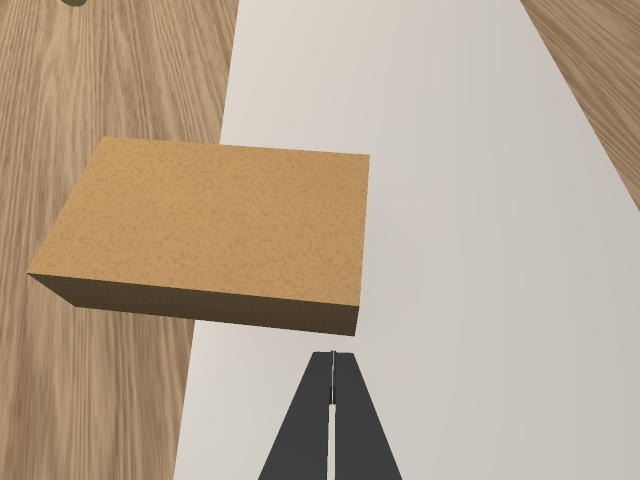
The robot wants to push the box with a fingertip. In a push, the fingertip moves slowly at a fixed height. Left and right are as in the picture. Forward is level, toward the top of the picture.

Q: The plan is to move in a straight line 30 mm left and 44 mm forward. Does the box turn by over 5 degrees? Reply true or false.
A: true
